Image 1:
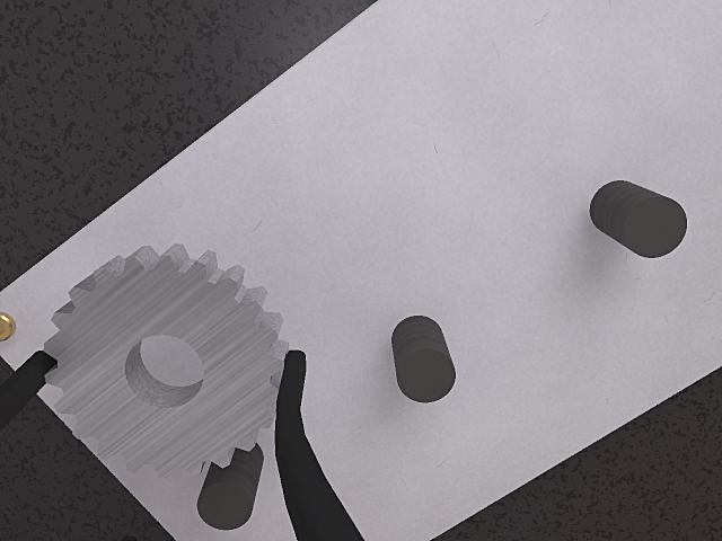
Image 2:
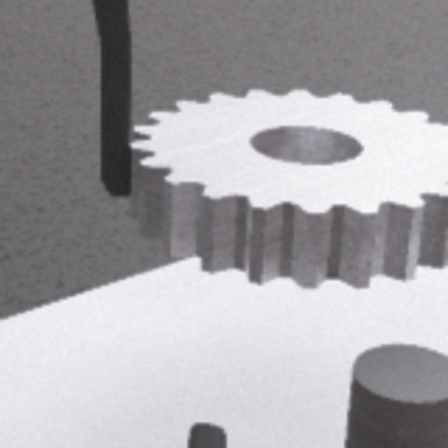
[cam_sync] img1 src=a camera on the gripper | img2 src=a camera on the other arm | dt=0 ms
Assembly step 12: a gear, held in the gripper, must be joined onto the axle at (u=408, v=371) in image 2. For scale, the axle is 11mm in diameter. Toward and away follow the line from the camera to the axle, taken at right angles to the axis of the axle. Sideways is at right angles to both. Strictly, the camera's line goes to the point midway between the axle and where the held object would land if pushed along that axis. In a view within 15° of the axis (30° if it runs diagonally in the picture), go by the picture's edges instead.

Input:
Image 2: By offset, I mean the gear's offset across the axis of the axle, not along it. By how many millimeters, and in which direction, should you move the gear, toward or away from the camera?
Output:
31.7 mm toward the camera

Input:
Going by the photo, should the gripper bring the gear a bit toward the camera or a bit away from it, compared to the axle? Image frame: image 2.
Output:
A bit toward the camera, 31.7 mm.
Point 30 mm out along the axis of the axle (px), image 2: [444, 79]
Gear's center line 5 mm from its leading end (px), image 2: [304, 175]
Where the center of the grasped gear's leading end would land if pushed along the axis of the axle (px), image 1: [179, 350]

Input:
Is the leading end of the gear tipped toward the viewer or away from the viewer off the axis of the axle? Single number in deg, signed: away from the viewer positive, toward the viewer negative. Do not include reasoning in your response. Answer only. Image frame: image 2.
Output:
-1.8

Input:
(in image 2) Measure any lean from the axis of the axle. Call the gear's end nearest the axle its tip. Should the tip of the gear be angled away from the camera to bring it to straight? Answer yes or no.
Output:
yes
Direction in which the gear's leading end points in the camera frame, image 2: [-0.05, 0.90, 0.43]
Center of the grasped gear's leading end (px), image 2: [301, 214]
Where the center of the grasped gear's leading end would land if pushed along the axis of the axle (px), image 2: [300, 224]
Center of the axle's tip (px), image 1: [224, 506]

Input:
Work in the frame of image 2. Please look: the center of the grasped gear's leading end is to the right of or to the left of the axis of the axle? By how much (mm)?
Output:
13.0 mm left
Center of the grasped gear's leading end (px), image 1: [177, 352]
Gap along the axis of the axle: 1.3 mm
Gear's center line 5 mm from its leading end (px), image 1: [170, 363]
